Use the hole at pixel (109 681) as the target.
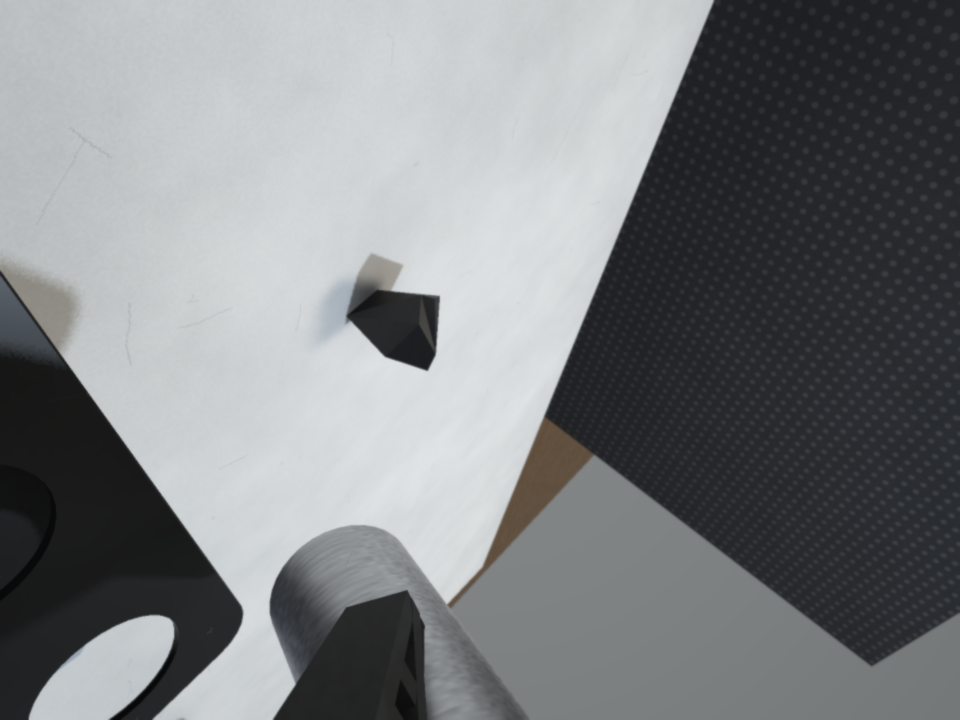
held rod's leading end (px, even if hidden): (340, 584)
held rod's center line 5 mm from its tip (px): (348, 600)
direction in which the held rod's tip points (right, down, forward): [-0.46, -0.30, 0.84]
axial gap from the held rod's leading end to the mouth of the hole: 20.0 mm
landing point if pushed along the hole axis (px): (272, 524)
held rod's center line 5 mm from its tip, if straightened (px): (358, 601)

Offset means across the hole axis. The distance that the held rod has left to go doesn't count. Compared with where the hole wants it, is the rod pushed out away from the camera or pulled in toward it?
Pulled in

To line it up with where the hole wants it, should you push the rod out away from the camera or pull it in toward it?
Push out

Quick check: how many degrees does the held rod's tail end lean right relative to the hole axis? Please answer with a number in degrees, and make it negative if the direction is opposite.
-15

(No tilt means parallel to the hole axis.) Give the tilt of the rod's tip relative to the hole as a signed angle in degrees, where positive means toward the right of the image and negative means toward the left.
+15°

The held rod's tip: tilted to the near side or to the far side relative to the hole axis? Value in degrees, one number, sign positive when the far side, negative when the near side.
26

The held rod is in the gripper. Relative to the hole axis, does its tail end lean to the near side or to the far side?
near side
